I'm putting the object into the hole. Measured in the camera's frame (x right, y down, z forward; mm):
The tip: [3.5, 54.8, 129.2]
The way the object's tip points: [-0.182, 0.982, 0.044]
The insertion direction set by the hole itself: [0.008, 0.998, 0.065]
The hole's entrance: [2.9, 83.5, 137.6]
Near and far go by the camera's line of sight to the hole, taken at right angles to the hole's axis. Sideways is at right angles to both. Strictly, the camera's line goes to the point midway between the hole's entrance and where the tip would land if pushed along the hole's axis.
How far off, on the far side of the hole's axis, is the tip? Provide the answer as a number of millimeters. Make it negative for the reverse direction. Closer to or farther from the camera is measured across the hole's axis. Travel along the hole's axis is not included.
-6.6
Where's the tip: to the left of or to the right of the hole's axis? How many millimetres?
0.9 mm right
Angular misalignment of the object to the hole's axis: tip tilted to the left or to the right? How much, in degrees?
11.0° left
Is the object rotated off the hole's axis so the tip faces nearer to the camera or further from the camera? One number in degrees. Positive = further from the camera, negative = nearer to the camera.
-1.4
